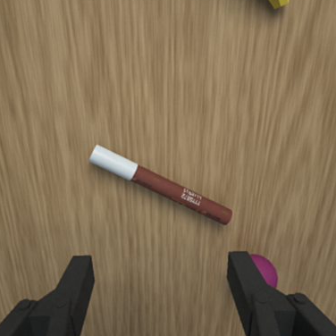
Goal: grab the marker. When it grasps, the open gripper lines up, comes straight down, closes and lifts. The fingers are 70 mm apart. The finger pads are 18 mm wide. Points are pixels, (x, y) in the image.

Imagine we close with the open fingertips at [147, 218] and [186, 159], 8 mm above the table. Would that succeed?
Yes.
